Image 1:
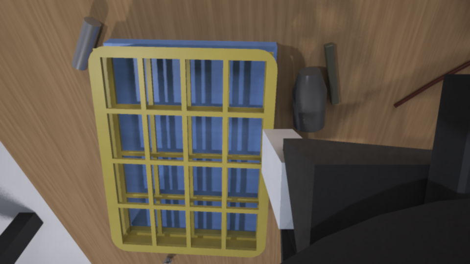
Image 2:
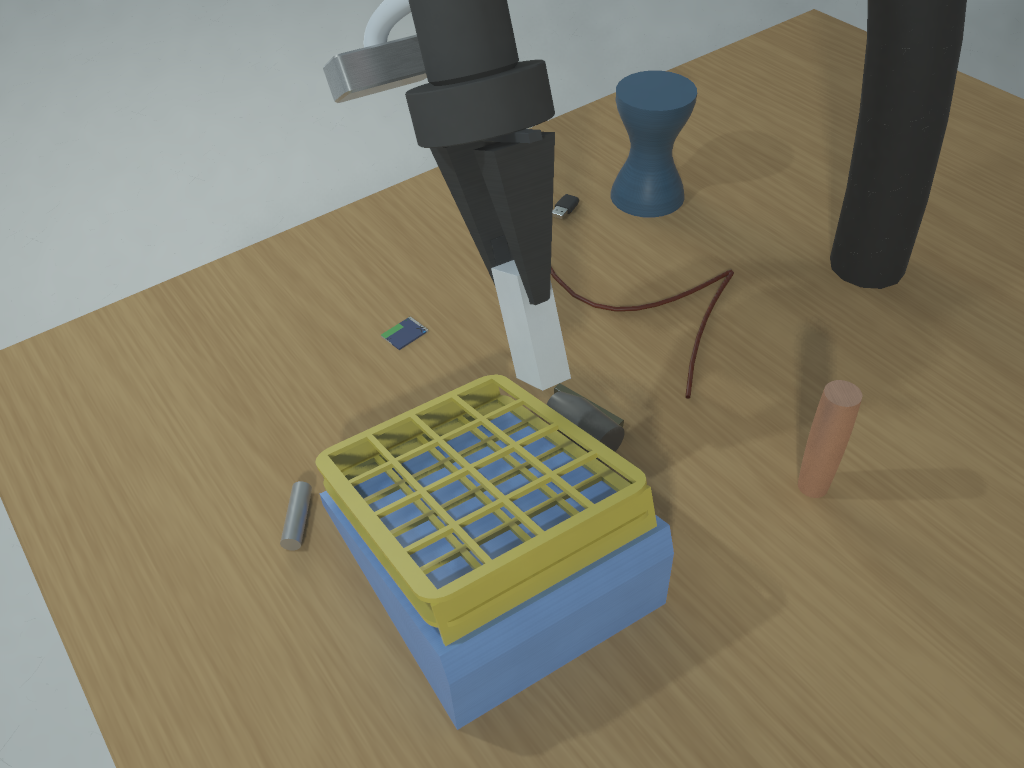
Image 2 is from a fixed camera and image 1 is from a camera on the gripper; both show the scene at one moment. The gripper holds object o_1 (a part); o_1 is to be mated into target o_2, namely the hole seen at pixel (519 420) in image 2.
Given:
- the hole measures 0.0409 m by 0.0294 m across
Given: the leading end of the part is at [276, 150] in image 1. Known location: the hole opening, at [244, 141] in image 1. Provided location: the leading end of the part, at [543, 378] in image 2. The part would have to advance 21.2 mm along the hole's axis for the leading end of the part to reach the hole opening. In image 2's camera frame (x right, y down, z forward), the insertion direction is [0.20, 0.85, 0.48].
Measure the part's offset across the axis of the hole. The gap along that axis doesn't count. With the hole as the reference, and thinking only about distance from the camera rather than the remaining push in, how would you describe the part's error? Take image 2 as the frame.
Further from the camera than the target
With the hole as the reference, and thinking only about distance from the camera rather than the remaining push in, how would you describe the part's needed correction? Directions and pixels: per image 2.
Closer to the camera
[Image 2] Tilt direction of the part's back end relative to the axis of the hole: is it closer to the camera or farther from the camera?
farther
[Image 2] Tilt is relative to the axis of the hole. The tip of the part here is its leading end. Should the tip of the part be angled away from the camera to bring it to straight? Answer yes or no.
yes
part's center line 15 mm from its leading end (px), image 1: [280, 156]
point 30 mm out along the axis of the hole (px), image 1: [244, 155]
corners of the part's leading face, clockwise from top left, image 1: [262, 129], [292, 129], [290, 172], [261, 172]
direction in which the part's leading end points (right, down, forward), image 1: [0.00, -0.20, 0.98]
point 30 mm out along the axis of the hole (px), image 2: [510, 381]
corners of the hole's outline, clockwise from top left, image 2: [486, 418], [522, 400], [554, 422], [515, 441]
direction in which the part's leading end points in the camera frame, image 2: [0.21, 0.90, 0.39]
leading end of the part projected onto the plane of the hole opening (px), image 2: [549, 405]
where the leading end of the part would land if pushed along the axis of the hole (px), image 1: [273, 141]
